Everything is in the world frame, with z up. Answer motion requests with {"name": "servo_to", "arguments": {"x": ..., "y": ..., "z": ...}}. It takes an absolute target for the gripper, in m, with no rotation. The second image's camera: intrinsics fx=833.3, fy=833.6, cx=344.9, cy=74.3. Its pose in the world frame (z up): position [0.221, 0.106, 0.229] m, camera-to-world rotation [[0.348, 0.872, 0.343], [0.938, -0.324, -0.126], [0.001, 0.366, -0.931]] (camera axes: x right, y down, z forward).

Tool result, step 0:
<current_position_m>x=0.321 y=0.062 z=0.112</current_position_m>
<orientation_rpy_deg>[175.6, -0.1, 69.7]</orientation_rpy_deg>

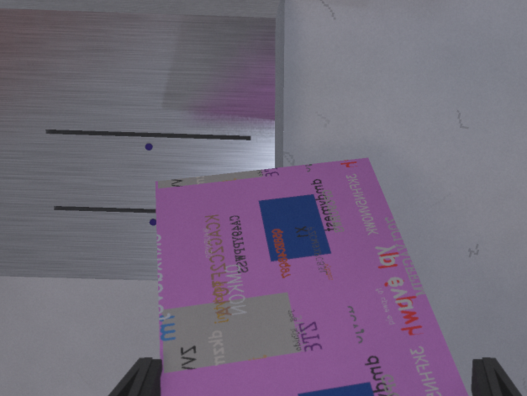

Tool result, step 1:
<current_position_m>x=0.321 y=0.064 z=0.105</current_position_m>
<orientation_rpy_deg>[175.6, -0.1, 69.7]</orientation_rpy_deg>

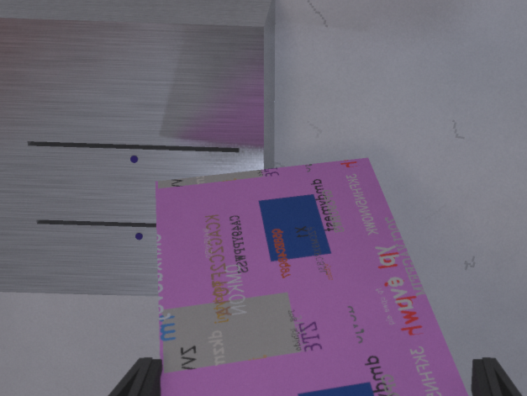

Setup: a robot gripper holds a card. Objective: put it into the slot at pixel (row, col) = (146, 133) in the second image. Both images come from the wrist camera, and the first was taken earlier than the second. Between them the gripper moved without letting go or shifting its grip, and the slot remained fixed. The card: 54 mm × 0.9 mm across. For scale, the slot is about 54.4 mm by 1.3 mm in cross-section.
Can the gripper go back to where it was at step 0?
{"name": "servo_to", "arguments": {"x": 0.321, "y": 0.062, "z": 0.112}}

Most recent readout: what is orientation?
[175.6, -0.1, 69.7]

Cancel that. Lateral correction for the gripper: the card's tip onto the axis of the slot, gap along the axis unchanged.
{"name": "servo_to", "arguments": {"x": 0.306, "y": 0.033, "z": 0.105}}
